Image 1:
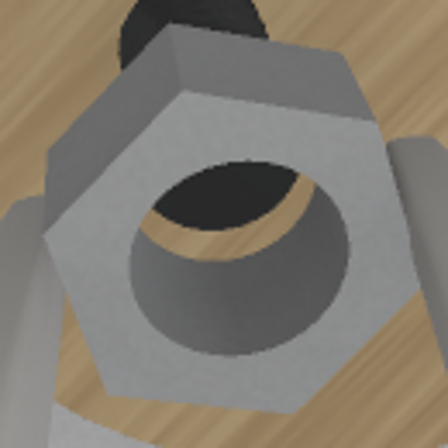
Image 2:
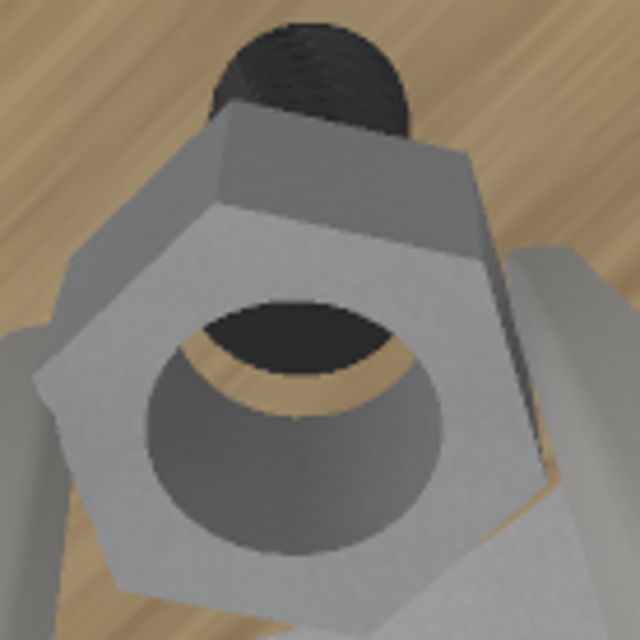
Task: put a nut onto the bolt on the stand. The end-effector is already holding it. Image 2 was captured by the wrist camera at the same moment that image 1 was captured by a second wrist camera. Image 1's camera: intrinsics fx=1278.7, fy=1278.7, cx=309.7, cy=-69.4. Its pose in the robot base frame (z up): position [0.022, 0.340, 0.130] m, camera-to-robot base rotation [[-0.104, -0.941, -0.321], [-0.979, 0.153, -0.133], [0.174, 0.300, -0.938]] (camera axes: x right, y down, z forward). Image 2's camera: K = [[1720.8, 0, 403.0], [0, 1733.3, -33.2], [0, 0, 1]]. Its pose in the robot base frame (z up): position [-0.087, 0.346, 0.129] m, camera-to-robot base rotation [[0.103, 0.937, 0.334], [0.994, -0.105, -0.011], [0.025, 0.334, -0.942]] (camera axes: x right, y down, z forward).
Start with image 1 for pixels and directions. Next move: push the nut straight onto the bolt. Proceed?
Yes. It's lined up and straight, so guide it straight on.
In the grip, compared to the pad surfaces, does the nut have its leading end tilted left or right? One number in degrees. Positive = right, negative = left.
-4
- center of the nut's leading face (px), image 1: (221, 174)
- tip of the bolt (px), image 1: (219, 156)
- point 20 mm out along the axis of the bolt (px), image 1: (248, 283)
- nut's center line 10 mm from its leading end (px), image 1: (235, 235)
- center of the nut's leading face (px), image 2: (301, 304)
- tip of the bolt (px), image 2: (300, 277)
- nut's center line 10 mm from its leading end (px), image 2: (296, 394)
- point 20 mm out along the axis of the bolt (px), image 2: (288, 464)
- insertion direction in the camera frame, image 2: [-0.02, -0.33, 0.94]
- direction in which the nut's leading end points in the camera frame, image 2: [-0.03, -0.34, 0.94]
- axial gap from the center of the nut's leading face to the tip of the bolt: 3.4 mm
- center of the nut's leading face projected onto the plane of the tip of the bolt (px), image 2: (303, 277)
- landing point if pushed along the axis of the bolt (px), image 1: (216, 156)
